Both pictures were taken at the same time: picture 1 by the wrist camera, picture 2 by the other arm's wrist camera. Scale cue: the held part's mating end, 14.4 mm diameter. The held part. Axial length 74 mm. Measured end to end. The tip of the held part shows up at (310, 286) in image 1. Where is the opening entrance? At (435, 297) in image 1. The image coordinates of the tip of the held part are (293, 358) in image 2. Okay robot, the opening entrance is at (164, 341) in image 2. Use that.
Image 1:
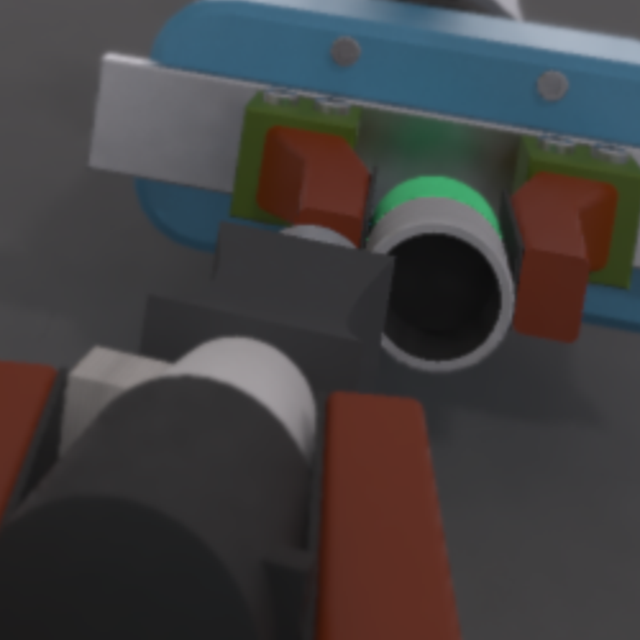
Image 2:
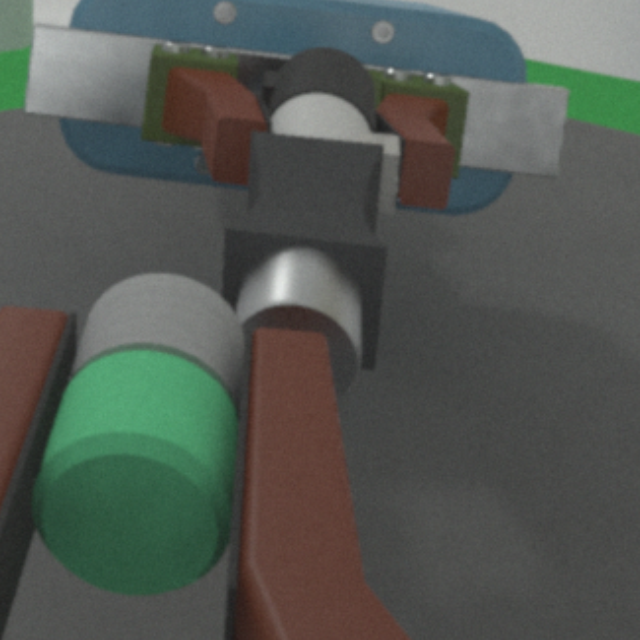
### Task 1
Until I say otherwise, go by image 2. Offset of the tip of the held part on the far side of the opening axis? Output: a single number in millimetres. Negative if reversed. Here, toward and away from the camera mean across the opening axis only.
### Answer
0.8
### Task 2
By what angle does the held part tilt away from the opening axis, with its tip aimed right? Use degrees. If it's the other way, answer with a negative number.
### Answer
-4.2
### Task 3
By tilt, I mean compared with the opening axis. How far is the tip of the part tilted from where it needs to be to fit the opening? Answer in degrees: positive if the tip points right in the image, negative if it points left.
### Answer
-4.2°
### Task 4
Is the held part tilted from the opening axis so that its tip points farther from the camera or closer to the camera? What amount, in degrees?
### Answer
0.1 degrees closer
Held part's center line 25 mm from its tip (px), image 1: (269, 361)
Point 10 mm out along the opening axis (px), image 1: (436, 325)
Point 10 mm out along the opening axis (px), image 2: (175, 287)
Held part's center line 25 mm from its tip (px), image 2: (307, 238)
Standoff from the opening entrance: 0.7 mm
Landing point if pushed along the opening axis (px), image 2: (293, 362)
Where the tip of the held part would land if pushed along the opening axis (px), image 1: (311, 285)
